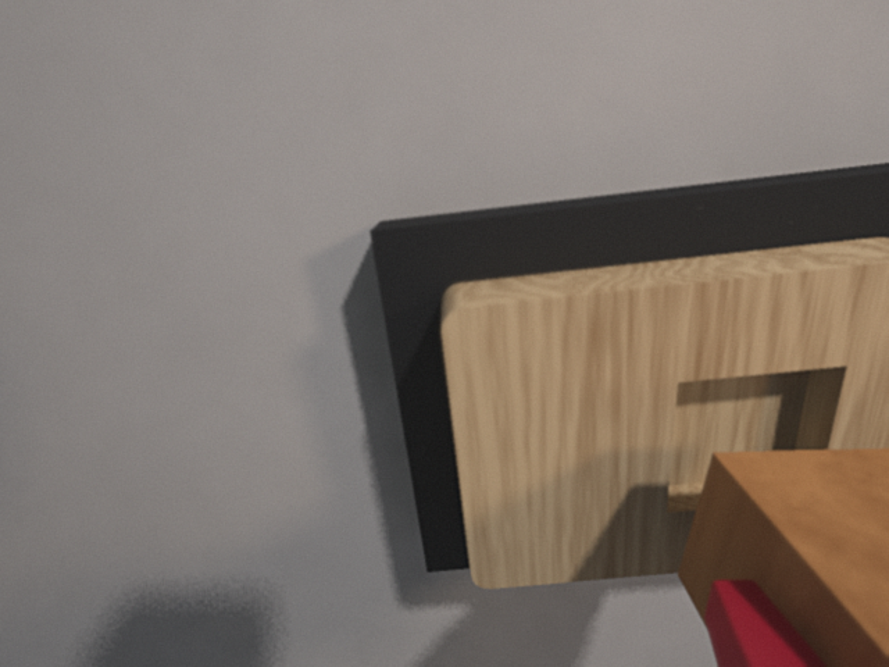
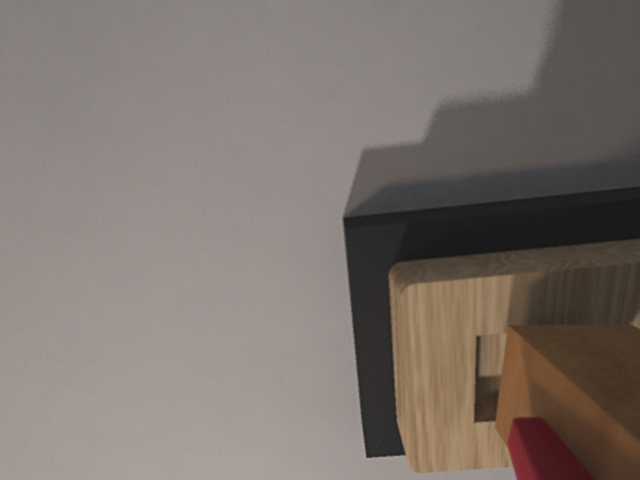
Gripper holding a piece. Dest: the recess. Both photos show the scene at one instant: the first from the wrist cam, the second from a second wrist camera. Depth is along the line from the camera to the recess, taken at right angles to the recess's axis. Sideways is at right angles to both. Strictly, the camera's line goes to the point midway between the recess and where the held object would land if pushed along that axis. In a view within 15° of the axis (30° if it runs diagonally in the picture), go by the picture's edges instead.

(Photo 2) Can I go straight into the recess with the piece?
Not yet. Tilt the piece's tail end 3° away from the camera, pivoting on its leading end. Roll it 5° counterclockwise, as seen from its tail end. Move the piece 5.6 mm left and 5.2 mm away from the camera. Then slide it straight in.
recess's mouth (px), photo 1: [750, 444]
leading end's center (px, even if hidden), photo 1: [772, 513]
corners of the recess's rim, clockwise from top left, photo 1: [677, 382], [847, 365], [816, 499], [666, 512]
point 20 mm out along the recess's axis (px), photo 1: [839, 525]
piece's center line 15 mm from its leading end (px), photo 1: [845, 595]
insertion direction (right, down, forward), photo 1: [0.00, -0.36, 0.93]
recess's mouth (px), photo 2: [528, 376]
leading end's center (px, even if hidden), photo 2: [558, 377]
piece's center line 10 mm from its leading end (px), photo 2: [591, 407]
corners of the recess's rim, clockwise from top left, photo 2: [476, 335], [588, 326], [576, 415], [473, 422]
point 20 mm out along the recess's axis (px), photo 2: [583, 440]
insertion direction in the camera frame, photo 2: [0.02, -0.28, 0.96]
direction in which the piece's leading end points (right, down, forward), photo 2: [0.03, -0.22, 0.97]
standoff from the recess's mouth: 9.4 mm
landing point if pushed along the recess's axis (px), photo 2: [534, 353]
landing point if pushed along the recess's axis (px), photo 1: [739, 477]
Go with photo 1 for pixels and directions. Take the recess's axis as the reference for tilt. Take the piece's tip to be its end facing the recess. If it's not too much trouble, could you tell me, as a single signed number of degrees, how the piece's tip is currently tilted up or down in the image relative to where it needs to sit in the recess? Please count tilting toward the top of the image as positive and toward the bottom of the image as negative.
+2°
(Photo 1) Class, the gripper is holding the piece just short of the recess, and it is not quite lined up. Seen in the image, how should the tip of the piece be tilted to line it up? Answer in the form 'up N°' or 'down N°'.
down 2°
